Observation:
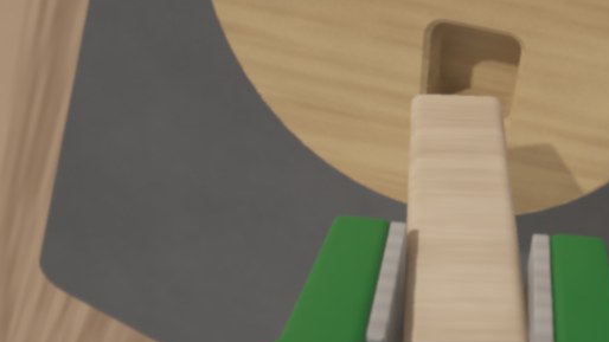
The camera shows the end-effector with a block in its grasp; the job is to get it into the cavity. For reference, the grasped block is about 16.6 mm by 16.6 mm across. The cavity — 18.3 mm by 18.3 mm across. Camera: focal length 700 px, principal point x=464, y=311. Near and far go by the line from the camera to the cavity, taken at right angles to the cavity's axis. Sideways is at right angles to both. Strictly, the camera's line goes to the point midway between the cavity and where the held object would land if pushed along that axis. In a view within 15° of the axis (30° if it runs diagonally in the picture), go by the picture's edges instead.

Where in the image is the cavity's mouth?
x=470, y=75

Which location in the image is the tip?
x=455, y=132

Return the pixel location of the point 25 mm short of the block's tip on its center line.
x=458, y=220

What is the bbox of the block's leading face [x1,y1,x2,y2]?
[414, 95, 499, 166]

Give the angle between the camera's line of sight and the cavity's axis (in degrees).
28

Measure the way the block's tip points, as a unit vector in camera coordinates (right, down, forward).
[-0.03, -0.76, 0.65]

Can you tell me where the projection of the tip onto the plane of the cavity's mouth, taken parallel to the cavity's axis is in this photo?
x=472, y=94

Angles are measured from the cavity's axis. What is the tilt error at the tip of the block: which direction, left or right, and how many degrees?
Left, 15°

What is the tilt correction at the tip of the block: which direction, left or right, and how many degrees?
Right, 15°

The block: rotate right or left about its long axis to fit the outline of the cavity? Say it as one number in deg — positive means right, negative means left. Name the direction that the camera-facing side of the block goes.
3

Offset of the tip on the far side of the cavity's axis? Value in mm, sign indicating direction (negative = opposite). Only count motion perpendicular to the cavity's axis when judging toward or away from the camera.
3.4

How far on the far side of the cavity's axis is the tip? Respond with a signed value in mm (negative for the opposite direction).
3.4
